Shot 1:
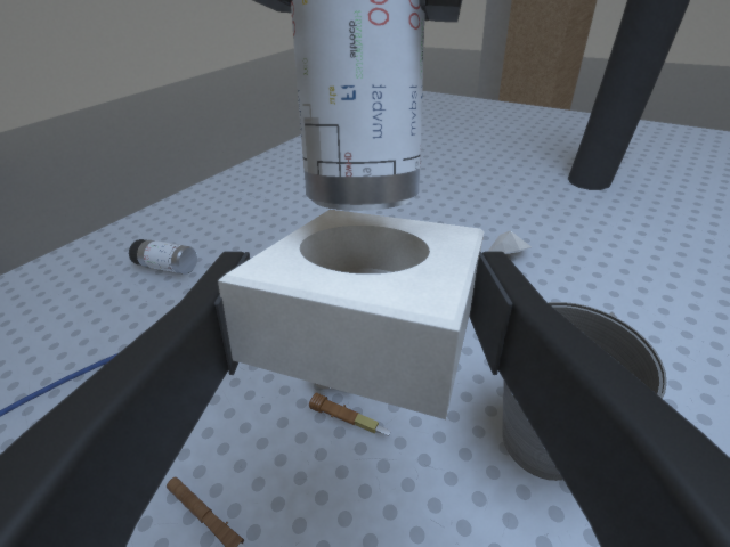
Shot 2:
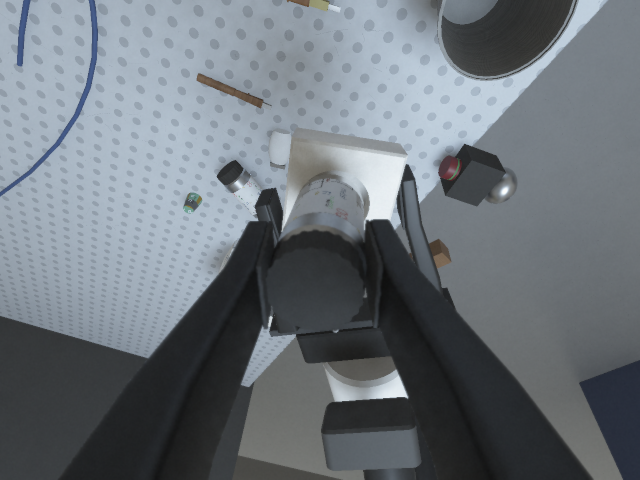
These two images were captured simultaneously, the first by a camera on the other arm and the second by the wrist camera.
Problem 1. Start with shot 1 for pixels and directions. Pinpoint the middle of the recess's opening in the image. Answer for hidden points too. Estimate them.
(364, 246)

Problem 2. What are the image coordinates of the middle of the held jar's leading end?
(362, 198)

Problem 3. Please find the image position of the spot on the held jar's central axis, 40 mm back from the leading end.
(359, 44)

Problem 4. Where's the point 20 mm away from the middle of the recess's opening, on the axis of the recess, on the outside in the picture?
(366, 178)

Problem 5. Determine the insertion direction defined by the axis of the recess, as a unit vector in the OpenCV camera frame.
[-0.02, 0.91, 0.42]

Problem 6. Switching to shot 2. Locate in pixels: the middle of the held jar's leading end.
(330, 205)

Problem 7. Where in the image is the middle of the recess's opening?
(334, 204)

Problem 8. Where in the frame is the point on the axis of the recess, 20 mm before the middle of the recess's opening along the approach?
(333, 221)

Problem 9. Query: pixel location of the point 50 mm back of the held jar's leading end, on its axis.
(320, 255)

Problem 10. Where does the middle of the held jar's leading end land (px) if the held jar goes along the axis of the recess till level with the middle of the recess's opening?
(330, 195)

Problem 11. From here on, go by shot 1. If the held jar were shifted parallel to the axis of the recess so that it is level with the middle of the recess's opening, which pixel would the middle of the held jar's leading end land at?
(361, 239)

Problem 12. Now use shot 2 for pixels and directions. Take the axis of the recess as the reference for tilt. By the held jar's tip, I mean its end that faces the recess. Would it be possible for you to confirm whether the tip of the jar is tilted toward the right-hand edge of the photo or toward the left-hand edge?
It is tilted toward the right-hand edge.

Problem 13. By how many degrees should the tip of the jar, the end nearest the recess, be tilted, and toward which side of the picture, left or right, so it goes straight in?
3° to the left

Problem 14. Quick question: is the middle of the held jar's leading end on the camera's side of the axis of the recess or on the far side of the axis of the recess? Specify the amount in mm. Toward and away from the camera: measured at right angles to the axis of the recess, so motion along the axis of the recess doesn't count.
Camera's side, 5.4 mm

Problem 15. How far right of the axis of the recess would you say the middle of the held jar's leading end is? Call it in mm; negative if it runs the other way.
-2.1

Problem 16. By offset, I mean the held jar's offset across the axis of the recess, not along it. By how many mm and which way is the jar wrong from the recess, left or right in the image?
2.1 mm left

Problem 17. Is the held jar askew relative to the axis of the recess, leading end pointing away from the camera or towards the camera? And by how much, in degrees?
Away, 2 degrees

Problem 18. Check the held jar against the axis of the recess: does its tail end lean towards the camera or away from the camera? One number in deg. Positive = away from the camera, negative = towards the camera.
-2
